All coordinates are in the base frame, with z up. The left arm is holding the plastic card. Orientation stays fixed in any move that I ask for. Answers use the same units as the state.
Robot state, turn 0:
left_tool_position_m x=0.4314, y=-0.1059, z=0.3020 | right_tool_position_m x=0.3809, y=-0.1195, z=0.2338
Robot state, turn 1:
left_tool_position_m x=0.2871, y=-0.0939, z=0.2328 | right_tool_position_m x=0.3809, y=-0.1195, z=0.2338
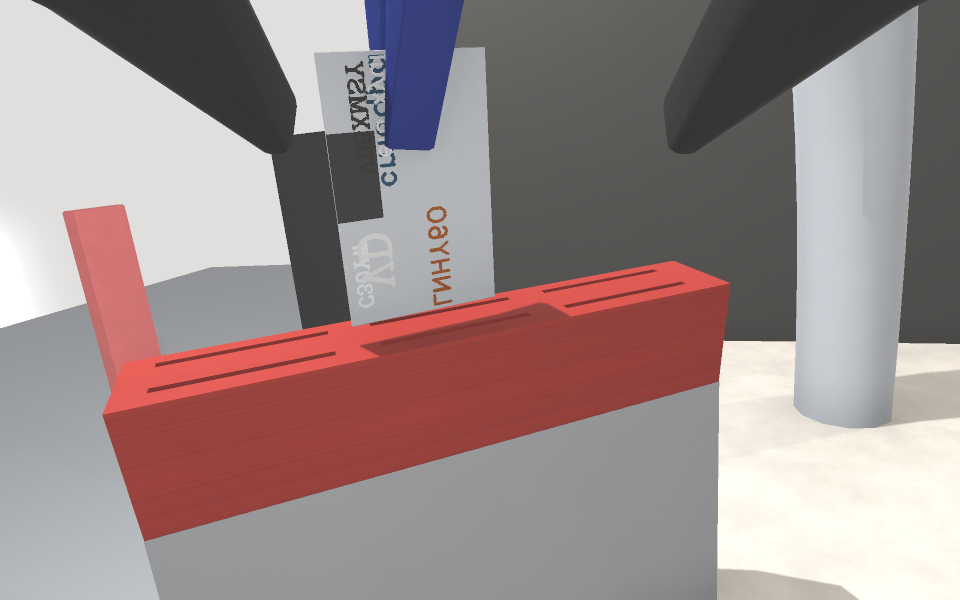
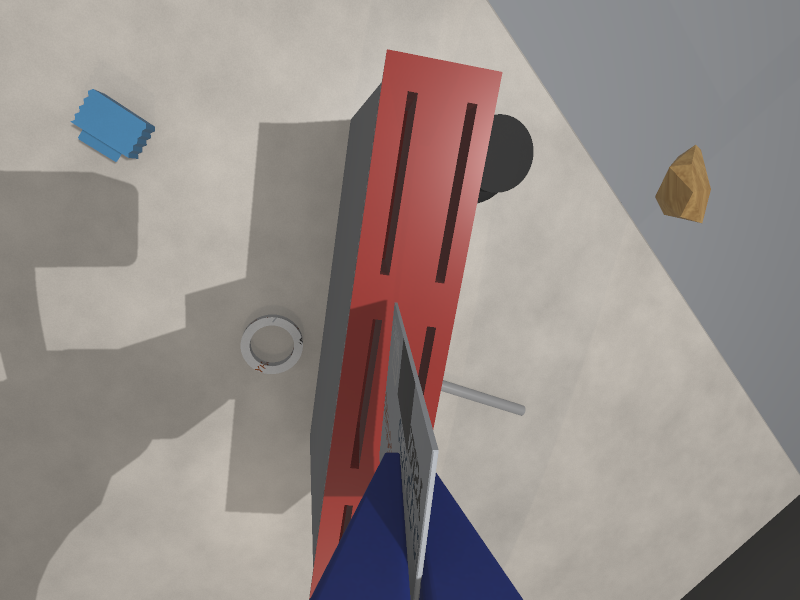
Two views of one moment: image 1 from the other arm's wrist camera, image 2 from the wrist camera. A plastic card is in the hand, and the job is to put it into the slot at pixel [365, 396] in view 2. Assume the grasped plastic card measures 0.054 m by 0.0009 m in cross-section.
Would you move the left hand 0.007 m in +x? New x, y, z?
x=0.2941, y=-0.0939, z=0.2328
